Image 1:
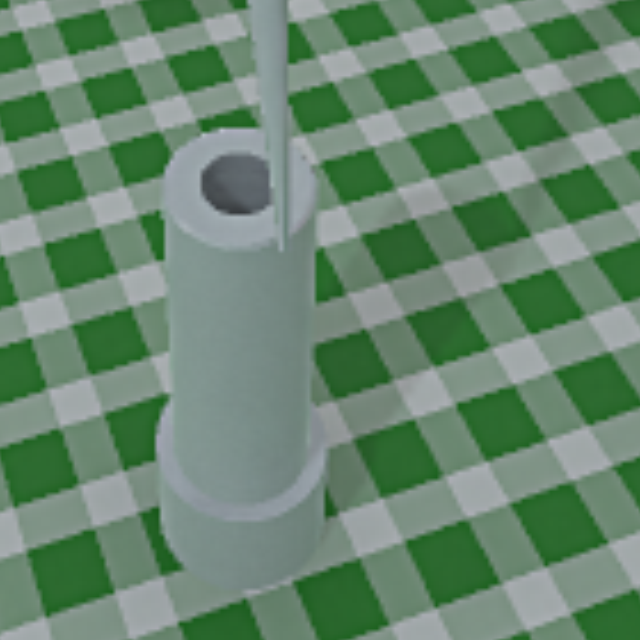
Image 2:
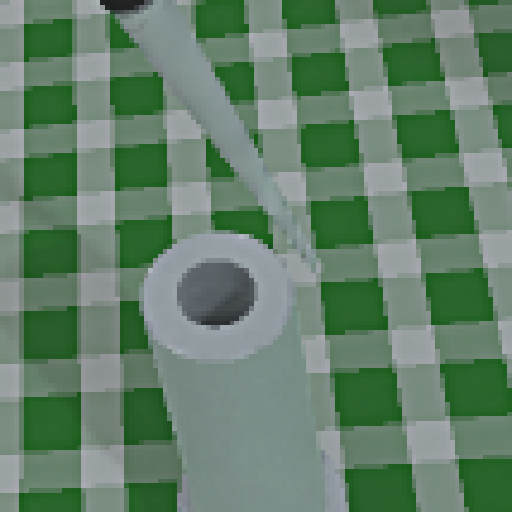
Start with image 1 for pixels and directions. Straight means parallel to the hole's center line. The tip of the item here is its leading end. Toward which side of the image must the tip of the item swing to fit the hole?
Left

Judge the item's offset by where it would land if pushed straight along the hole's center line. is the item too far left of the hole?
no

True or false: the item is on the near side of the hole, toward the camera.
True

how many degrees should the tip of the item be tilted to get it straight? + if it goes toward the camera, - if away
-16.2°

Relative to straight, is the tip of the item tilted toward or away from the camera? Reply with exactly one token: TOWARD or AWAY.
TOWARD

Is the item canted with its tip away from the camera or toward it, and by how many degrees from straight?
Tip toward the camera, 16.2°
